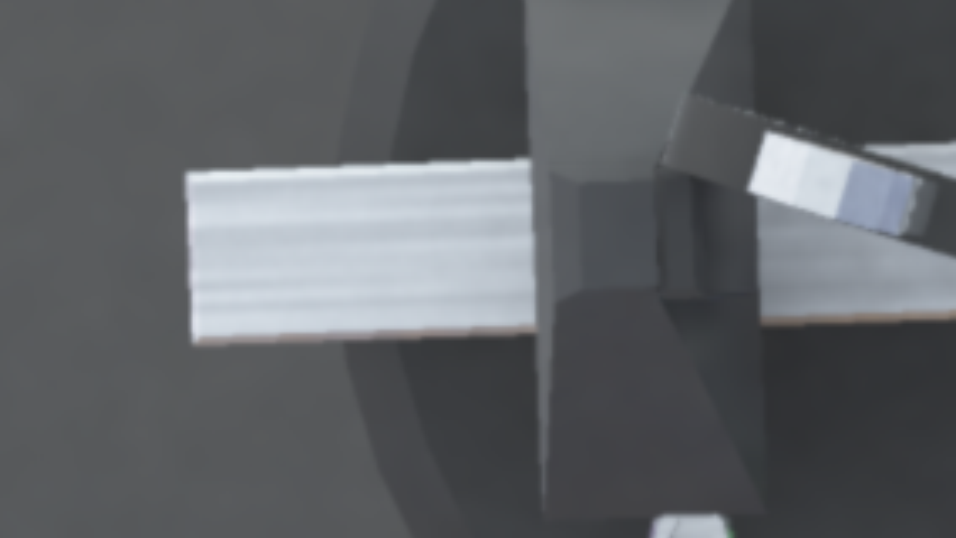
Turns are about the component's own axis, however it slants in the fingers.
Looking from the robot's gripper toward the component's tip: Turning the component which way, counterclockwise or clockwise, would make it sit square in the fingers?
clockwise
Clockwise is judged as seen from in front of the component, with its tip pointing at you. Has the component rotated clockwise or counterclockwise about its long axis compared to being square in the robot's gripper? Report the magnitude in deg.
20 deg clockwise
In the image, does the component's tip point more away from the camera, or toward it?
toward
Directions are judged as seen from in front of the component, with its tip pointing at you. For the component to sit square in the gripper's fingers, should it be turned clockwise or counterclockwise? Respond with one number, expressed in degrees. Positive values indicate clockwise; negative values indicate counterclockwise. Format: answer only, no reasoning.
-20
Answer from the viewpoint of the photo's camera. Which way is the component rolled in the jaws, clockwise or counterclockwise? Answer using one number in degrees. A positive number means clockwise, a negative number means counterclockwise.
20
